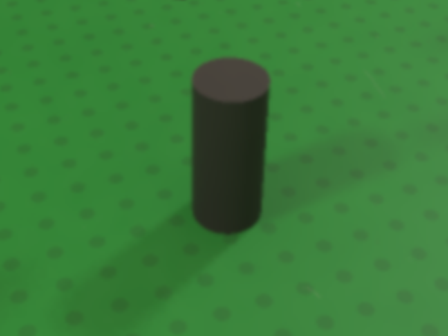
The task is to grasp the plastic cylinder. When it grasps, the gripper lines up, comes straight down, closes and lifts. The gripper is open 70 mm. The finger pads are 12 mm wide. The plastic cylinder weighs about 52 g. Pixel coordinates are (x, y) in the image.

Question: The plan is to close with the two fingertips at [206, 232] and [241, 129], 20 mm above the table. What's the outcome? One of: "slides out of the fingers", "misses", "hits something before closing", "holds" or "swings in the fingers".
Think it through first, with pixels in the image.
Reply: Way in: clear.
The fingers overlap it by 52 mm from their tips.
Width at the pads: 31 mm
Once gripped, the pads press on it head-on.
Weight: about 52 g
Center of mass: [228, 148], 1 mm horizontally from the middle of where it's gripped
The pads can hold that.
Answer: holds
